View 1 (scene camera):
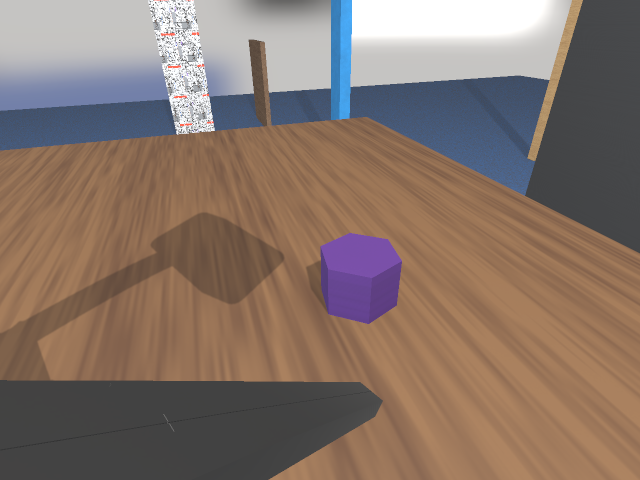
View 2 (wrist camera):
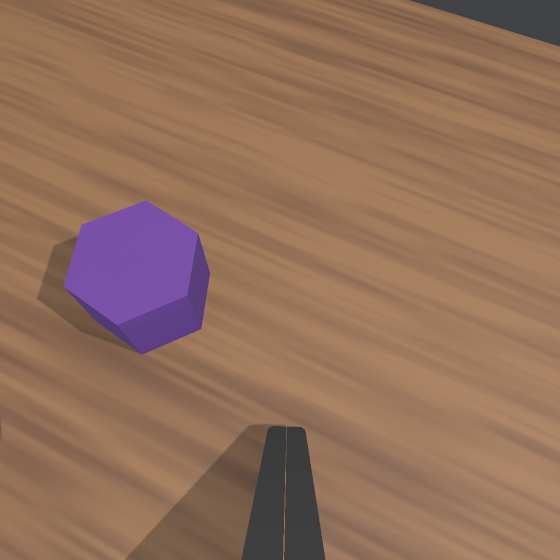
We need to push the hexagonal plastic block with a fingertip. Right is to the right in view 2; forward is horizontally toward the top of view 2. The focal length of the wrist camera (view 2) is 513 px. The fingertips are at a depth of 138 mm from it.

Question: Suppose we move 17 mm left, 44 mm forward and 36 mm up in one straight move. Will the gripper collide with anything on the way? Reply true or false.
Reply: false
